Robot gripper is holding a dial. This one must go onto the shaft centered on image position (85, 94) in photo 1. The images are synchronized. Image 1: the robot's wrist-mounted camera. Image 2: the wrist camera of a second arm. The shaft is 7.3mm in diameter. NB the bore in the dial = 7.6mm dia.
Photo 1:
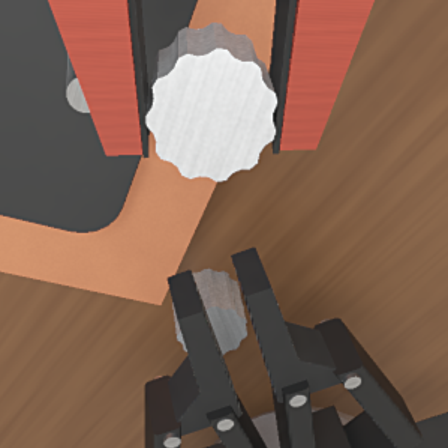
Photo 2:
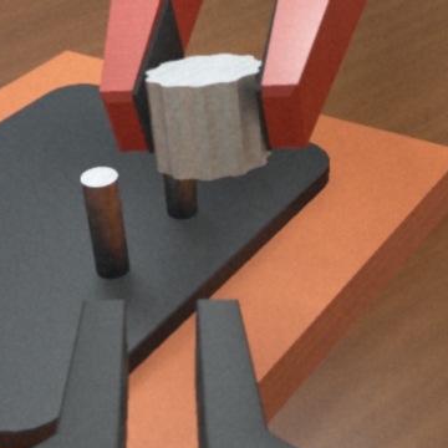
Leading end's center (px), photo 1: [208, 86]
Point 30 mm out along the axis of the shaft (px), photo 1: [87, 185]
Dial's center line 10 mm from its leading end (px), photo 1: [210, 104]
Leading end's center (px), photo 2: [213, 159]
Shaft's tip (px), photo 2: [99, 176]
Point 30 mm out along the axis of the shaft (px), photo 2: [76, 30]
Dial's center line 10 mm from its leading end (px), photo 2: [208, 108]
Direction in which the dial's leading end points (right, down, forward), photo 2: [0.10, 0.87, 0.47]
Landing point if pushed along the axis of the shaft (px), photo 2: [214, 178]
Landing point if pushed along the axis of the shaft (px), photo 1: [205, 76]

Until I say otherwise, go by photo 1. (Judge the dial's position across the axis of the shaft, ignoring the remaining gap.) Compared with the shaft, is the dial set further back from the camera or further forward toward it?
Further forward

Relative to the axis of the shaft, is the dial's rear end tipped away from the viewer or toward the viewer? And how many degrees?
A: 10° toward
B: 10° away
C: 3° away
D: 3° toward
A

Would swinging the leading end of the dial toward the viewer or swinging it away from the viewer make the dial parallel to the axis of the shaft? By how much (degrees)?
10° toward

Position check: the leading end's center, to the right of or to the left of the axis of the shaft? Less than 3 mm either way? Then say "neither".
Right

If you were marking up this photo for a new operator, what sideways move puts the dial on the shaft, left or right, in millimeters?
Left, 22.9 mm

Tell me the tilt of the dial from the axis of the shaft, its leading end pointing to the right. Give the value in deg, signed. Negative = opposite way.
4
